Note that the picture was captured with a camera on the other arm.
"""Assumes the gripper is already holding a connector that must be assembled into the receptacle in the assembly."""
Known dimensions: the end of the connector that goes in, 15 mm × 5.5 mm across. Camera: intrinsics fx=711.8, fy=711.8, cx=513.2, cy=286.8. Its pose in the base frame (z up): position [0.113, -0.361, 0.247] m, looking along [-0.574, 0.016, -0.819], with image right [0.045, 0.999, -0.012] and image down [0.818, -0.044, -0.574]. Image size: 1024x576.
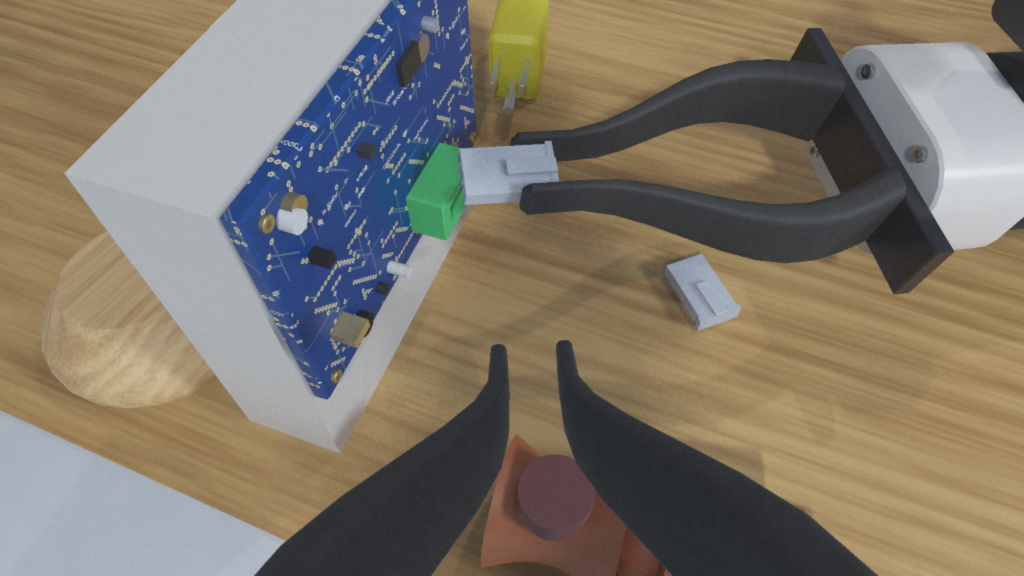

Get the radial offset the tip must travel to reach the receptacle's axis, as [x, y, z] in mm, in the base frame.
[-6.0, 2.5, -16.3]
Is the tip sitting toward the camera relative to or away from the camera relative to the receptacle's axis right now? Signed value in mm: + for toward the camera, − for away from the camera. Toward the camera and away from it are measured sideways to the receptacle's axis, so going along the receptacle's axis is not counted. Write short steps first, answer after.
Tip at (461, 176), receptacle at (461, 196)
Gap along the axis ≈ 4.1 mm
Pushed straight in, it lands at (448, 173)
Its miss has a component of 18.3 px toward the camera
Scale that way ≈ 1.09 px/mm
Offset = 18.3 / 1.09 = 16.8 mm
Final answer: 16.8
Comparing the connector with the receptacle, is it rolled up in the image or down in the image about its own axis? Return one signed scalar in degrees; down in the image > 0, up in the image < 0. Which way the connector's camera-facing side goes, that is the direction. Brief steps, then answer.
Across its tip, its midline runs from (458, 153) to (465, 200)
Matched to the receptacle, that would run from (457, 157) to (465, 197)
So it's rolled about 13° down in the image
Final answer: 13
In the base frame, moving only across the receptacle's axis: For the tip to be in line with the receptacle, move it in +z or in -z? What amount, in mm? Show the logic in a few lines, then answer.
Move down in the image ≈ 5.5 mm, along [0.71, -0.30, -0.64]
Move away from the camera ≈ 16.7 mm, along [-0.59, 0.25, -0.77]
z: 5.5 × -0.64 + 16.7 × -0.77 = -16.4 mm
Final answer: -z, 16.4 mm
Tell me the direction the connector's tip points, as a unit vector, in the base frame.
[0.14, -0.98, 0.11]
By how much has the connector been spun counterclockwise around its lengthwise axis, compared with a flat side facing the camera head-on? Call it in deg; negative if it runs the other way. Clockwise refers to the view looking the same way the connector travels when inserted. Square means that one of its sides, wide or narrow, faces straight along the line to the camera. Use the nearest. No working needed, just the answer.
-29
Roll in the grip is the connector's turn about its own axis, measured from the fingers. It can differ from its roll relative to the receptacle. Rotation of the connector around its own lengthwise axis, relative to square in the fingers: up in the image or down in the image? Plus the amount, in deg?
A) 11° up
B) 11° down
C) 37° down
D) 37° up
B
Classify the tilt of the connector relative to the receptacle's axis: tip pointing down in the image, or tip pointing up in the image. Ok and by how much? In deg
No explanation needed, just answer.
Down, 19°
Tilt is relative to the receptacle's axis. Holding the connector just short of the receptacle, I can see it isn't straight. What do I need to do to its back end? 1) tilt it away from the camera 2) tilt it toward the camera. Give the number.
2
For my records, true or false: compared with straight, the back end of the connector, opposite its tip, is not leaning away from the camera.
False
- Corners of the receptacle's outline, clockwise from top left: (470, 171), (471, 185), (451, 221), (450, 207)
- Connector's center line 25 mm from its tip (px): (547, 171)
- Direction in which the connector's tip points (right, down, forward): [-0.98, 0.09, -0.19]
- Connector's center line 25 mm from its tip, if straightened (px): (545, 199)
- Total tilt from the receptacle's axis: 31°
